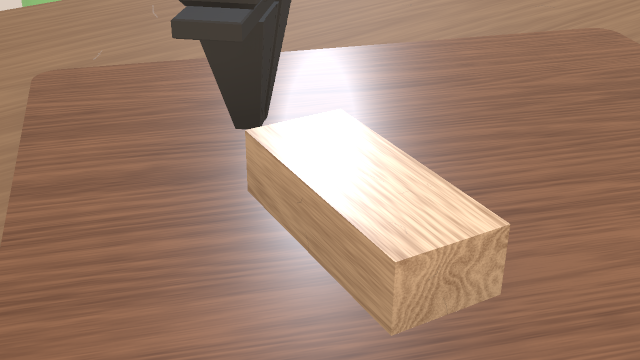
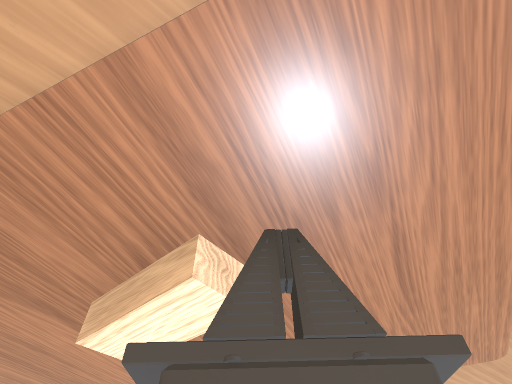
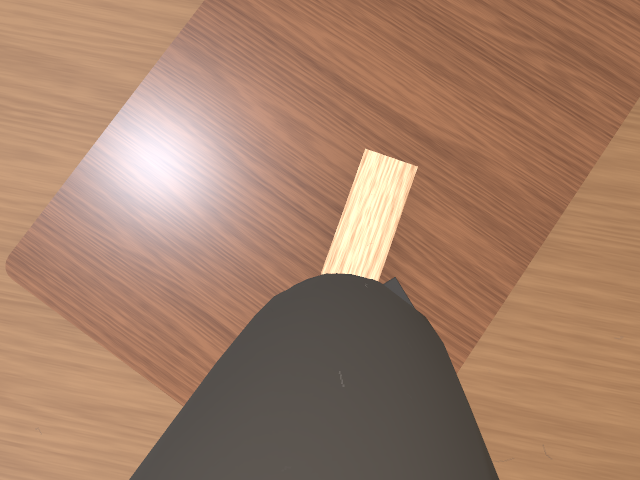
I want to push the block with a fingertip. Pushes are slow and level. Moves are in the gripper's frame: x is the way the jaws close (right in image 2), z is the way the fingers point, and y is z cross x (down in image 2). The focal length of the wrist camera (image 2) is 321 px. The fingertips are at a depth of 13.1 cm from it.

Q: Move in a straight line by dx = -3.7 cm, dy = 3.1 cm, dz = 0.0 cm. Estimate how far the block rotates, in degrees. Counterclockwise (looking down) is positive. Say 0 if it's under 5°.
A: 0

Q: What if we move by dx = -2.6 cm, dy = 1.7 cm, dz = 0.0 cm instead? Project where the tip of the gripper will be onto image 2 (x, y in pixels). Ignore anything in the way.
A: (221, 263)

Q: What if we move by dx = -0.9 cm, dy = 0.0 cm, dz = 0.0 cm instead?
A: (258, 236)

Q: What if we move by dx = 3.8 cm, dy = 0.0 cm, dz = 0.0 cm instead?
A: (373, 234)

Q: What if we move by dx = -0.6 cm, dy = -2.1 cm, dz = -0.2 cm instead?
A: (265, 203)

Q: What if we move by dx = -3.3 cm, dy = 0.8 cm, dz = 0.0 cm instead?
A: (201, 250)
